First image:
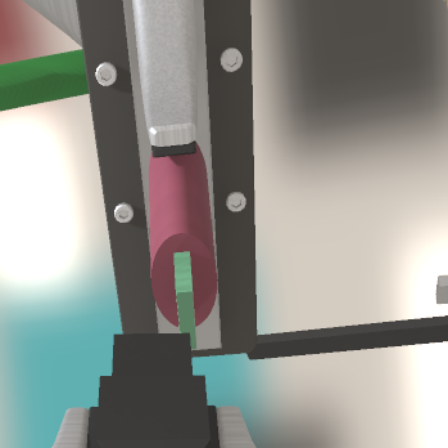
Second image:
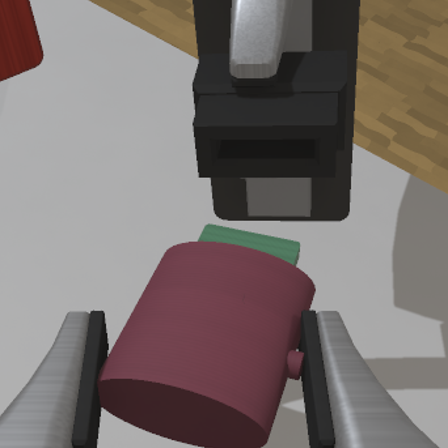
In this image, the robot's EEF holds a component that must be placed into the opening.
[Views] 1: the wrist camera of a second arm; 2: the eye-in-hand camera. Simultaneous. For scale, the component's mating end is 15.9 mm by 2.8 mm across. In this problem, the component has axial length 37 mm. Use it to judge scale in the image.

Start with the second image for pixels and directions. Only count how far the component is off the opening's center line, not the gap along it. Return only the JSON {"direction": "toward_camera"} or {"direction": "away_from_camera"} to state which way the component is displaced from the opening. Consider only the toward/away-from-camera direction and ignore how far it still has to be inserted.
{"direction": "away_from_camera"}
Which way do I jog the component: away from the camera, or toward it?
toward
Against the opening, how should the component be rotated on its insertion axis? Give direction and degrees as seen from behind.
Anticlockwise 5°
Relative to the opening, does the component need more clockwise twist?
No.
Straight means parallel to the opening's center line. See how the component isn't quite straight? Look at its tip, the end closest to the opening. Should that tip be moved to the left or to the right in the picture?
Left
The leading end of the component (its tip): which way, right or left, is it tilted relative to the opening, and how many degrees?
Right, 10°
